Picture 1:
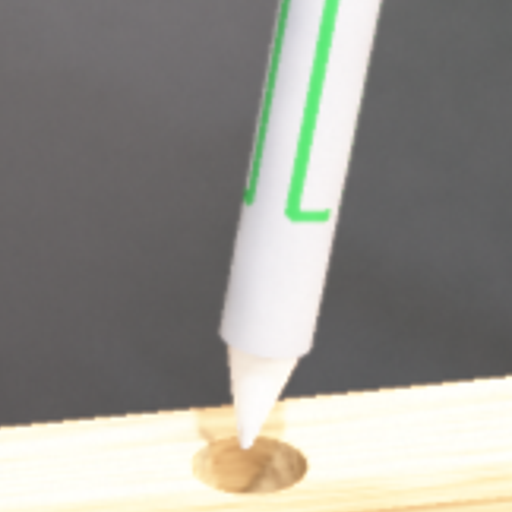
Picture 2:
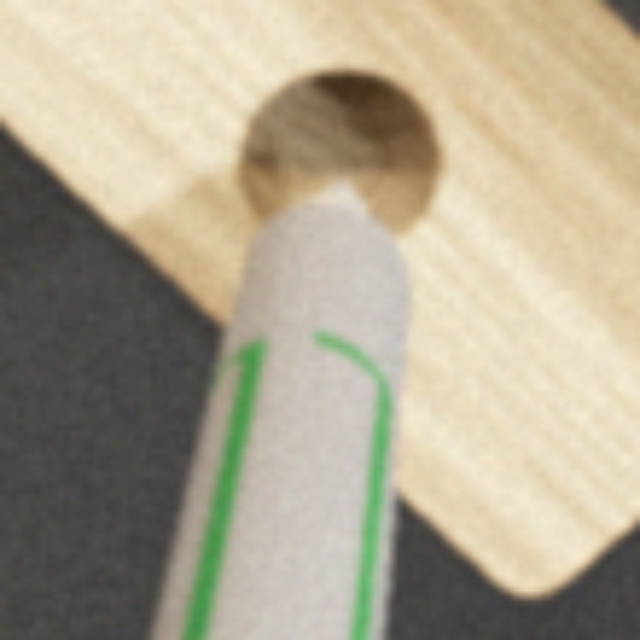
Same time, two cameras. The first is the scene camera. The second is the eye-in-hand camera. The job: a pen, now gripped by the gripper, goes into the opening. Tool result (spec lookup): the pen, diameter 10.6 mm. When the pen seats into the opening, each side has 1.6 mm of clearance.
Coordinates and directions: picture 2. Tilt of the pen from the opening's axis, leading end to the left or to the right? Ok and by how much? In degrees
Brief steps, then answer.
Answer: Leading end at (342, 189)
30 mm back along its center line: (304, 419)
If it were straight, that would be at (390, 465)
The difference has a component of 76.2 px to the left
At about 18.04 px/mm, that's 76.2 / 18.04 = 4.2 mm
Its back end leans asin(4.2 / 30) = 8° that way, so its leading end points to the right
So: right, 8°

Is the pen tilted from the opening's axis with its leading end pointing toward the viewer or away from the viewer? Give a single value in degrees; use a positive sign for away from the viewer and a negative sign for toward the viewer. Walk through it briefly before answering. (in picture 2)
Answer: Leading end at (342, 189)
30 mm back along its center line: (304, 419)
If it were straight, that would be at (390, 465)
The difference has a component of 54.3 px toward the viewer
At about 16.36 px/mm, that's 54.3 / 16.36 = 3.3 mm
Its back end leans asin(3.3 / 30) = 6° that way, so its leading end points away from the viewer
So: 6
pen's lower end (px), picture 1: (244, 447)
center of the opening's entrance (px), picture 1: (249, 462)
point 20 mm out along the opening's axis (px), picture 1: (251, 311)
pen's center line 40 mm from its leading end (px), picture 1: (306, 120)
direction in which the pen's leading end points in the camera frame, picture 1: [-0.13, 0.87, 0.48]
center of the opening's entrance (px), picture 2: (340, 166)
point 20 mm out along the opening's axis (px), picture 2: (369, 333)
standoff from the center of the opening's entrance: 1.9 mm
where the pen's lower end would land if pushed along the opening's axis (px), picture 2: (339, 175)
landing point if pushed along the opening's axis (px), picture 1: (244, 460)

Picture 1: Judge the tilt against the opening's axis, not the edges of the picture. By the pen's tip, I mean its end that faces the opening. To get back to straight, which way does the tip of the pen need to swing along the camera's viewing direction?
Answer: Away from the camera
